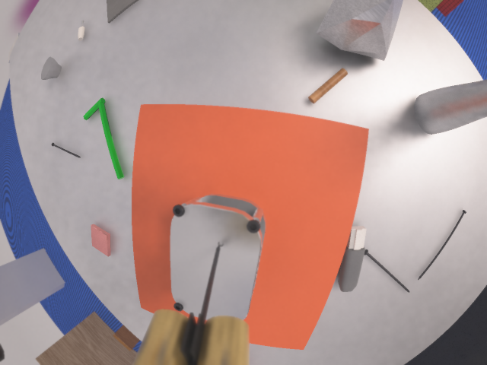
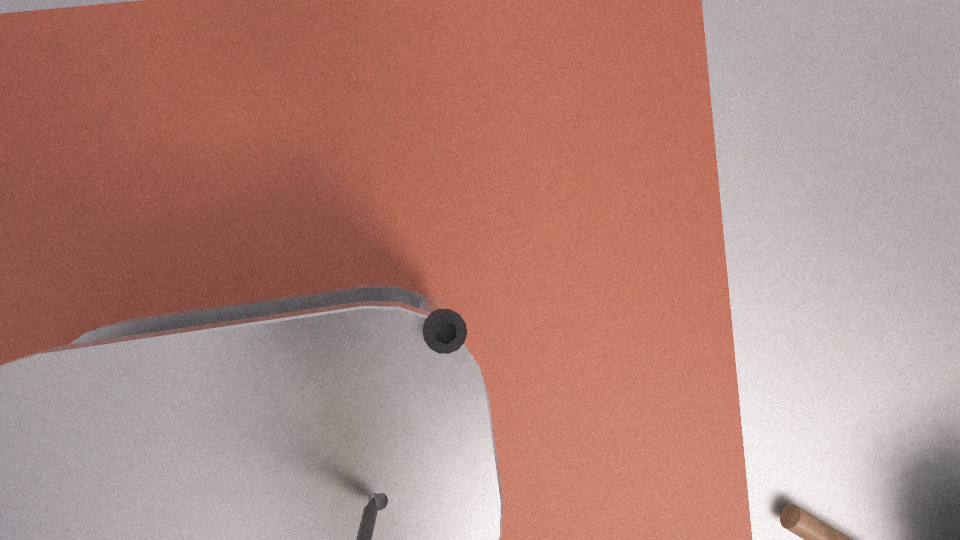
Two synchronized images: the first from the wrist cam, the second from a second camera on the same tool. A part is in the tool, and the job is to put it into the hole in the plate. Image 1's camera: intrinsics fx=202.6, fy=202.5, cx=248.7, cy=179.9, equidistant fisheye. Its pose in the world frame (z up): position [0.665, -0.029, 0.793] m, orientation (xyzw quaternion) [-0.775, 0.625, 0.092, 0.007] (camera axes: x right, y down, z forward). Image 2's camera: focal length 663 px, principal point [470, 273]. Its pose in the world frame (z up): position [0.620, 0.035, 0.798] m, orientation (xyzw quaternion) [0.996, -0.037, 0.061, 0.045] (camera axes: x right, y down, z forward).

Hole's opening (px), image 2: [378, 501]
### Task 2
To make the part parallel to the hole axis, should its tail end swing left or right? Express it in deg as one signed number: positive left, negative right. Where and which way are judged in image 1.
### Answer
+8.6
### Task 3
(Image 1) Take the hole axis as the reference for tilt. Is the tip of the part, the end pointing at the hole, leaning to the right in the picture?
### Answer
No
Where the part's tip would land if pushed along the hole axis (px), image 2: [373, 497]
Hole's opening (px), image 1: [220, 244]
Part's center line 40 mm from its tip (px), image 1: [206, 303]
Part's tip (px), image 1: [219, 245]
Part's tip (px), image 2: [373, 498]
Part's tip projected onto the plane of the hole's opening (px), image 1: [219, 244]
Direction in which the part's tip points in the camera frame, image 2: [0.00, -0.27, 0.96]
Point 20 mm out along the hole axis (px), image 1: [207, 261]
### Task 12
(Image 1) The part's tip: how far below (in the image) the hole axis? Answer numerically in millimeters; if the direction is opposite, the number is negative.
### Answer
+1
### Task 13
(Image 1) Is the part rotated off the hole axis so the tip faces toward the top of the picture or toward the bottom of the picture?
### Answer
Up
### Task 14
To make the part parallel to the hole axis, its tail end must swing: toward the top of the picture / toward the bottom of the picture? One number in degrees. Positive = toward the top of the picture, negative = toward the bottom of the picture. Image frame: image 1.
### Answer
+9.8
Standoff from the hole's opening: 0 mm
